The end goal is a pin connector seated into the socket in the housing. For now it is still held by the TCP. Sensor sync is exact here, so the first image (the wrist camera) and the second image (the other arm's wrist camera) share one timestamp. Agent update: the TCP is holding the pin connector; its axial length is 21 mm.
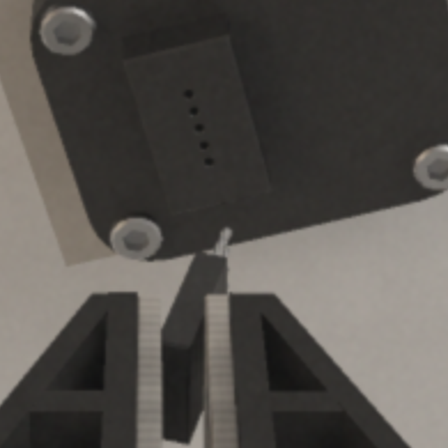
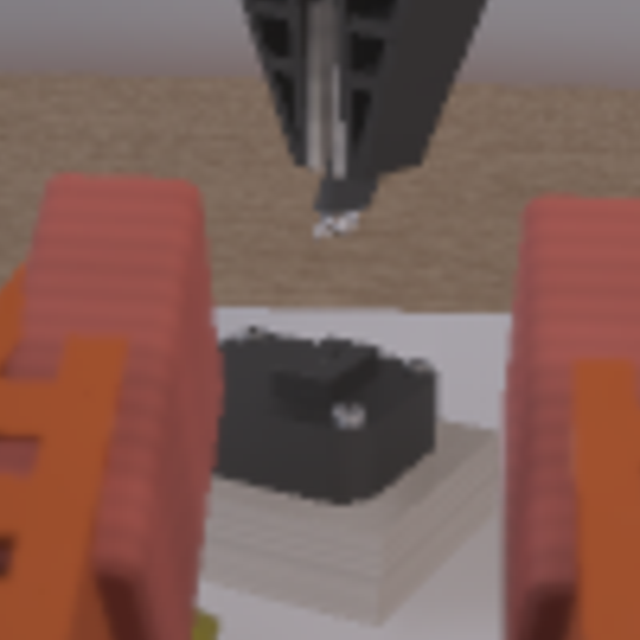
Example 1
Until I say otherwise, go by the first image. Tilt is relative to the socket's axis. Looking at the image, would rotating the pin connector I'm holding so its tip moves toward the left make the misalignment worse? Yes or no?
No

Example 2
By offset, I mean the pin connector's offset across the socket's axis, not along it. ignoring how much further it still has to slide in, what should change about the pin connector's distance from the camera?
make it closer

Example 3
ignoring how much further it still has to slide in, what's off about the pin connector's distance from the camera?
it's too far

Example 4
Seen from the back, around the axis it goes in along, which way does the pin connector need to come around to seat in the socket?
Counterclockwise

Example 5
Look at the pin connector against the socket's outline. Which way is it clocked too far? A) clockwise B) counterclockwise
A

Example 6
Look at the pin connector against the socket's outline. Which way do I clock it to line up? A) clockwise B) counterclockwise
B

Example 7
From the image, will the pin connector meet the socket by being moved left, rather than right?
Yes

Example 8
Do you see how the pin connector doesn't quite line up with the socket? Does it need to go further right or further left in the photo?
It needs to go further left.

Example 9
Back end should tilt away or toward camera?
toward
